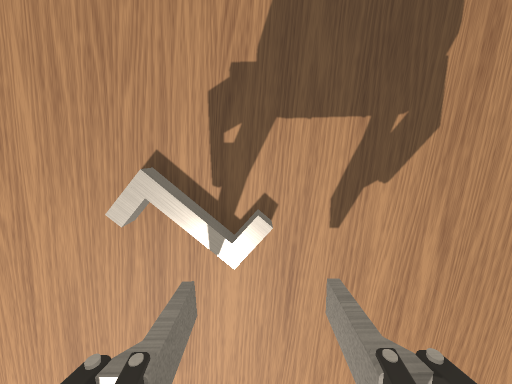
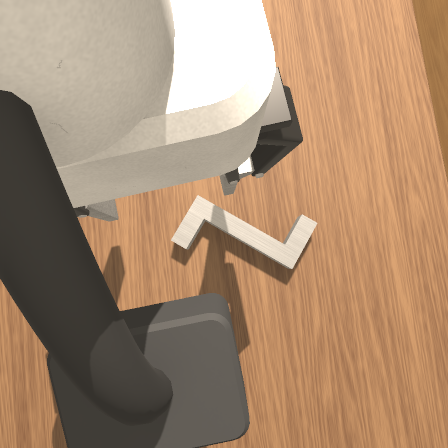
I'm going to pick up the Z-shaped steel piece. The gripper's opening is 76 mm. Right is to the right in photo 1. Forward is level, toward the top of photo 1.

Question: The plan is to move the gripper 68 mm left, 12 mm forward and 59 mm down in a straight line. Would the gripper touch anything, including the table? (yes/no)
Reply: yes
